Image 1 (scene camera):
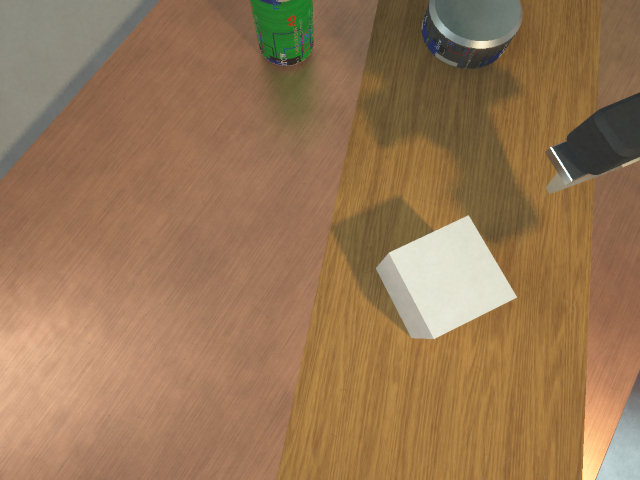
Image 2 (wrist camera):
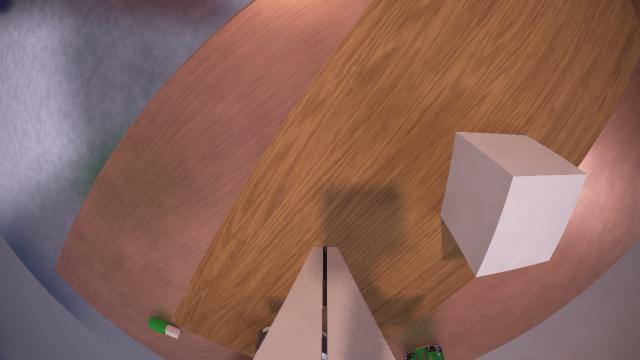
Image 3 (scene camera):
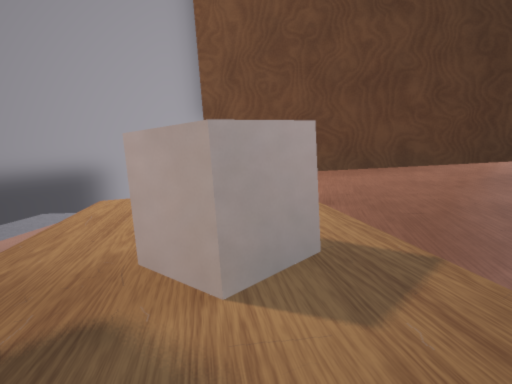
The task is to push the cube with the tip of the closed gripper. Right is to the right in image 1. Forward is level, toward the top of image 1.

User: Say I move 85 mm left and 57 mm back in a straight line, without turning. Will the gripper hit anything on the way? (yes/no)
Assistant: yes
